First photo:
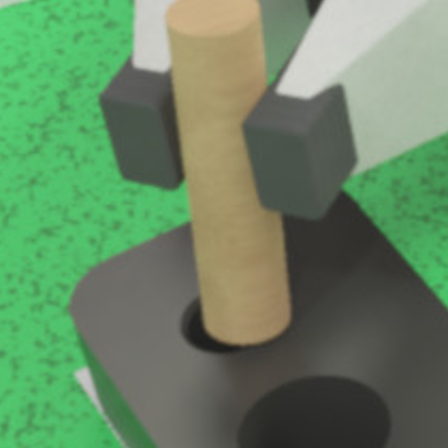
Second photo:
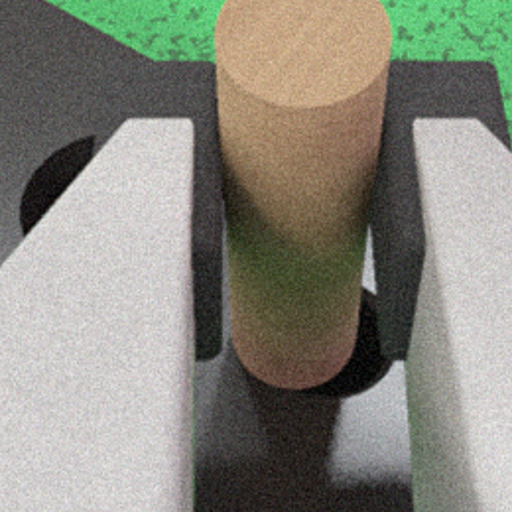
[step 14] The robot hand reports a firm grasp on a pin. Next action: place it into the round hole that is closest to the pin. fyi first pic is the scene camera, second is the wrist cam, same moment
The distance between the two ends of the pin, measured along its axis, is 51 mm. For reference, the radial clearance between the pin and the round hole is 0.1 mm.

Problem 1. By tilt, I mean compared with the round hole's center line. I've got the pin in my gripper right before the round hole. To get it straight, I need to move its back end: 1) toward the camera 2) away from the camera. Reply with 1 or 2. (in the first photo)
1

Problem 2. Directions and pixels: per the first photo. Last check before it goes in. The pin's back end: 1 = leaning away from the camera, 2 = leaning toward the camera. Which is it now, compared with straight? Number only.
1

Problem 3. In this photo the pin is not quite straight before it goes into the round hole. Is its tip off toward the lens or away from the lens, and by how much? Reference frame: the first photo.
Toward the lens, 6.1°

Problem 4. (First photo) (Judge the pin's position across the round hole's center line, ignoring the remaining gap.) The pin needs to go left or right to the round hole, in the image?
Left

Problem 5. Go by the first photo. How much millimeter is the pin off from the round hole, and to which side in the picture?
2.7 mm to the right

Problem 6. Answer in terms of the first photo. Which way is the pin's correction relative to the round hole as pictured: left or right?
Left

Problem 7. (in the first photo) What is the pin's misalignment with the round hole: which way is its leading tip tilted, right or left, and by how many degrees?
Left, 6.2 degrees

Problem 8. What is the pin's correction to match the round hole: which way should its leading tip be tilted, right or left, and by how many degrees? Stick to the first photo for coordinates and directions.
Right, 6.2 degrees

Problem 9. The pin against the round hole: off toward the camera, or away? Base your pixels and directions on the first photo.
toward the camera

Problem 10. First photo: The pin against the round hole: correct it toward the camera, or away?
away
